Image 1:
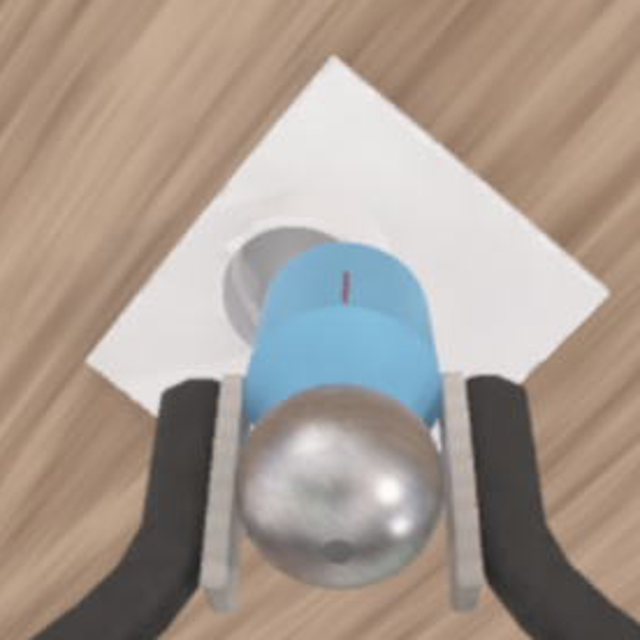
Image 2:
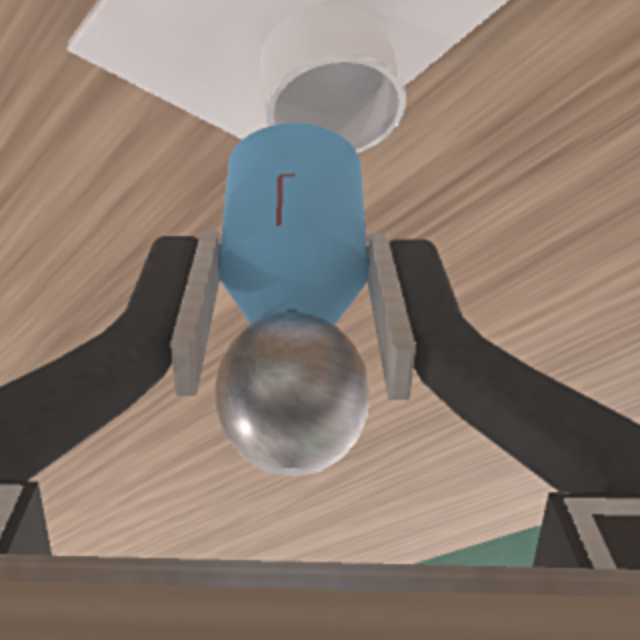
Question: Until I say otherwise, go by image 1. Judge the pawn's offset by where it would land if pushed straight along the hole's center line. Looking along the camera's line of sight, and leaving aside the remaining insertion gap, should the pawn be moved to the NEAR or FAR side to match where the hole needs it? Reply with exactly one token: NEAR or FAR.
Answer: FAR
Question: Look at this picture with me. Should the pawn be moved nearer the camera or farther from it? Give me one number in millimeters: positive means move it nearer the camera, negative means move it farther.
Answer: -4 mm
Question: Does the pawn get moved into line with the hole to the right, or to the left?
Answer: left
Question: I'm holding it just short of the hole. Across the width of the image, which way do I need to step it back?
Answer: To the left.
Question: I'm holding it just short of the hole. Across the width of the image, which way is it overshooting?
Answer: To the right.
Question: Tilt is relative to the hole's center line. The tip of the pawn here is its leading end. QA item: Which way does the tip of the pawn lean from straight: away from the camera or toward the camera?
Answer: The tip leans 2° away from the camera.
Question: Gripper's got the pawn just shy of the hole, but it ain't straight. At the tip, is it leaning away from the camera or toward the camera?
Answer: Away
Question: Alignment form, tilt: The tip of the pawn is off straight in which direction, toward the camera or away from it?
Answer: The tip is off straight by 2° away from the camera.
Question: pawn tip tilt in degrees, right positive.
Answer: -6
